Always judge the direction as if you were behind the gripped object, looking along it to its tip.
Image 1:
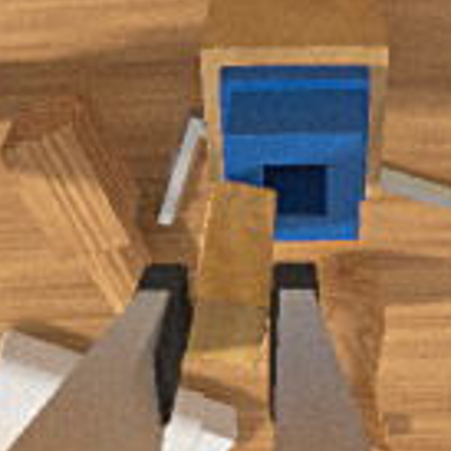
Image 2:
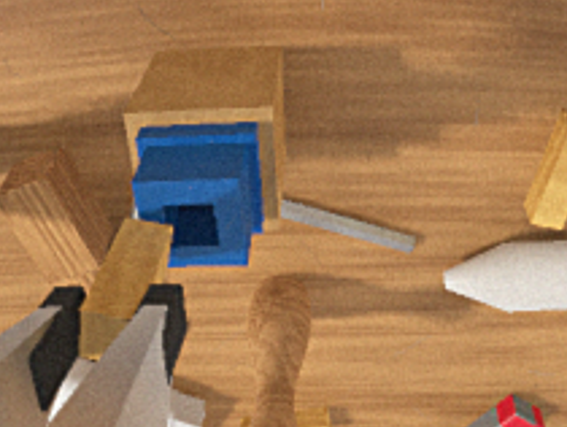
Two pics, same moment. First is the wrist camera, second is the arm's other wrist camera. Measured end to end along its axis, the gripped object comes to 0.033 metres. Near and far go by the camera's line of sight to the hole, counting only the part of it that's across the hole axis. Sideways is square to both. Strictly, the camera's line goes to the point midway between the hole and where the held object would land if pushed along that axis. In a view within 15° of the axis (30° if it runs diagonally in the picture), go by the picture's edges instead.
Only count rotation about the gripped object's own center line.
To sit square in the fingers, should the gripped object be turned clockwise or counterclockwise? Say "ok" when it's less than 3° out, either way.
counterclockwise
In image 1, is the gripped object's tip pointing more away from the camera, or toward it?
away
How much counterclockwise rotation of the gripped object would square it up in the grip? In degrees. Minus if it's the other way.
14.1
